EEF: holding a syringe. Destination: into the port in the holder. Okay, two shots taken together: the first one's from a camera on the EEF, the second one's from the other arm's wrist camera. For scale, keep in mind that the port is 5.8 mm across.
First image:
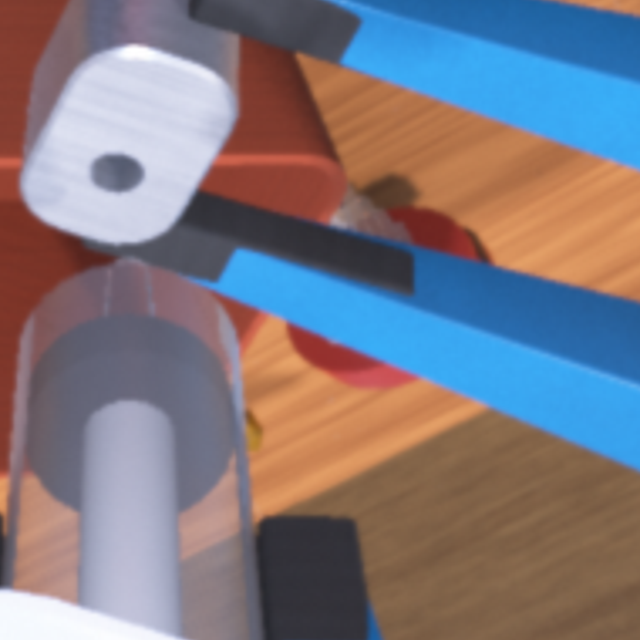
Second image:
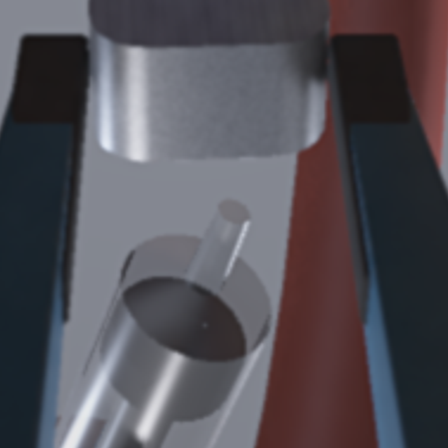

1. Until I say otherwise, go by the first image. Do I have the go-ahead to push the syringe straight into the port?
No. Swing the syringe's rear end 2° to the left and 17° further from the camera, pivoting on its tip. Shift the syringe 2.0 mm to the left and 1.0 mm nearer to the camera. Then slide it straight in.
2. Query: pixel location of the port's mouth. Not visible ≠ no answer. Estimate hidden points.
[116, 173]
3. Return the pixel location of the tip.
[128, 275]
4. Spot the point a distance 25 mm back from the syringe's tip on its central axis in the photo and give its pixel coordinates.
[129, 418]
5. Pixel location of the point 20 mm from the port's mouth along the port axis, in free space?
[104, 319]
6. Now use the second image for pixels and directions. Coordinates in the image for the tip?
[234, 211]
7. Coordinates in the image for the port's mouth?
[231, 114]
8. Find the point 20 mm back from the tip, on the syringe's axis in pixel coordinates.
[185, 320]
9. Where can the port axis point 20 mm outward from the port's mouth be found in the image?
[229, 242]
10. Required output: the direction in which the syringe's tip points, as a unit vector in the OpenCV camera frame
[0.30, -0.81, -0.51]
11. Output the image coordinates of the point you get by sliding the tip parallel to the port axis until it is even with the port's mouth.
[236, 126]
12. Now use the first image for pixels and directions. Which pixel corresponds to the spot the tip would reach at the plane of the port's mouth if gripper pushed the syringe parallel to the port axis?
[135, 181]
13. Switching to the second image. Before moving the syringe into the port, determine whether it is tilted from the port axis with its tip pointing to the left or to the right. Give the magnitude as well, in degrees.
17° right
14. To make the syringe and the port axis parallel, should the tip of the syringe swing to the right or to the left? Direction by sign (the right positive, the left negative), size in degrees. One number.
-17
